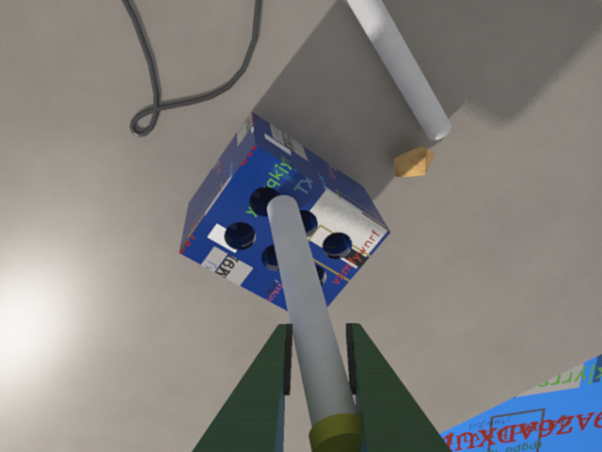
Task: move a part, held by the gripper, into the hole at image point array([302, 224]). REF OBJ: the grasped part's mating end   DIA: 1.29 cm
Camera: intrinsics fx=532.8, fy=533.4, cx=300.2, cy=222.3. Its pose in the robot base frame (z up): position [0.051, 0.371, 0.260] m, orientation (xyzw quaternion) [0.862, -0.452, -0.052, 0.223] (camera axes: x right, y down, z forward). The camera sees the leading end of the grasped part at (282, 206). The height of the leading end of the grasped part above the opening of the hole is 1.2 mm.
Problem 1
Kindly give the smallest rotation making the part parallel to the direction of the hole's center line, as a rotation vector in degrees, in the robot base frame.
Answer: [-9, 7, 0]
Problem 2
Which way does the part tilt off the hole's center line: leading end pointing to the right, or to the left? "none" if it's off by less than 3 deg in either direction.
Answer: none
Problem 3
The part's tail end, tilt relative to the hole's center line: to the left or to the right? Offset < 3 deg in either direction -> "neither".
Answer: neither
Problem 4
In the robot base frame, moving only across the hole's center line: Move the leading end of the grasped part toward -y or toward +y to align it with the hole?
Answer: -y
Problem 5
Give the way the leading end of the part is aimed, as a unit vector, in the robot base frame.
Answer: [0.11, 0.15, -0.98]
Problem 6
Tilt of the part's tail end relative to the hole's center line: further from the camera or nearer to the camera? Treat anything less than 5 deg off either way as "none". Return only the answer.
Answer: further
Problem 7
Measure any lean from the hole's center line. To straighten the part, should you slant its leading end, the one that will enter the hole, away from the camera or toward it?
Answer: away
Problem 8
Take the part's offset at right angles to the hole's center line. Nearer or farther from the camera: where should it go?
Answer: farther
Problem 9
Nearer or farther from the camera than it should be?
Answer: nearer
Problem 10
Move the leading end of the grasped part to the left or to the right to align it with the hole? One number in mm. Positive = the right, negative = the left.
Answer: 7
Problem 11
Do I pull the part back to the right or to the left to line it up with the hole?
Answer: right
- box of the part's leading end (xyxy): [268, 195, 295, 218]
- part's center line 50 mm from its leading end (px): (302, 287)
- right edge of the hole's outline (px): (317, 220)
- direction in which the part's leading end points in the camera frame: [-0.17, -0.58, 0.79]
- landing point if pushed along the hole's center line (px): (281, 205)
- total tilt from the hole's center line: 11 deg
